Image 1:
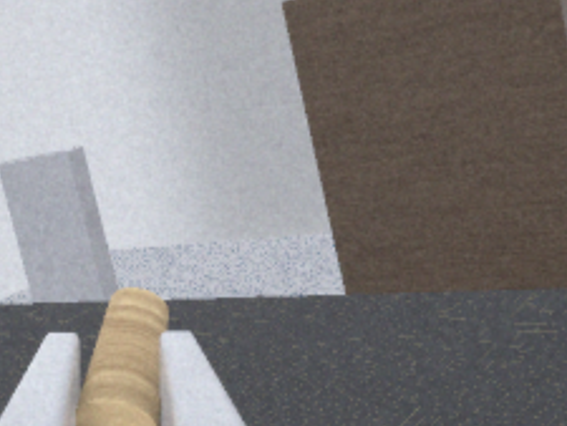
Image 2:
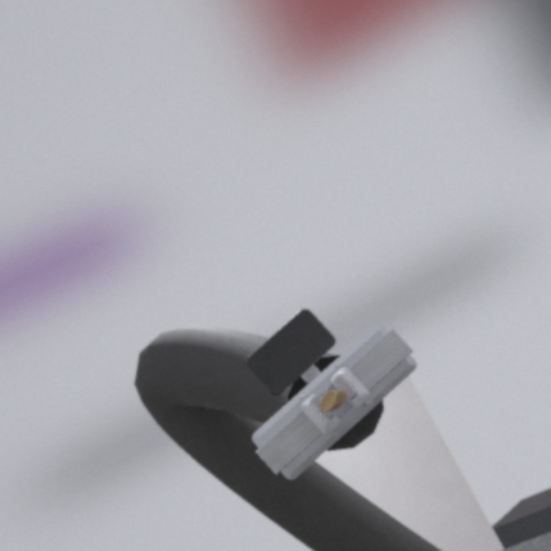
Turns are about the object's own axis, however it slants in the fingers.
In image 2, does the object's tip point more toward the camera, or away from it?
Toward
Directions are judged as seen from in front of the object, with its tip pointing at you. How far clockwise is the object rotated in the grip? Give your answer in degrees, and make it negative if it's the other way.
-16
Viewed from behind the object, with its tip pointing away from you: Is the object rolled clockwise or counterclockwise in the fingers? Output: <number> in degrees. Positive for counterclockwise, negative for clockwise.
-16
